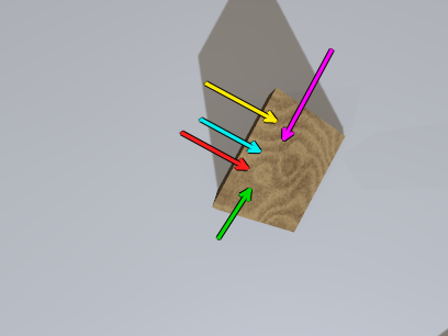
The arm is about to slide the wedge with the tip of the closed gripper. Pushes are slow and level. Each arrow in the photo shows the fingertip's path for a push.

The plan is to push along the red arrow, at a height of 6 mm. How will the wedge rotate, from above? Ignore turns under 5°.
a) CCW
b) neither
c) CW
a

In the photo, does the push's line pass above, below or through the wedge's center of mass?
Below it

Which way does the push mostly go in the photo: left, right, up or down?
right

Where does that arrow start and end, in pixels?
From [182, 133] to [246, 168]
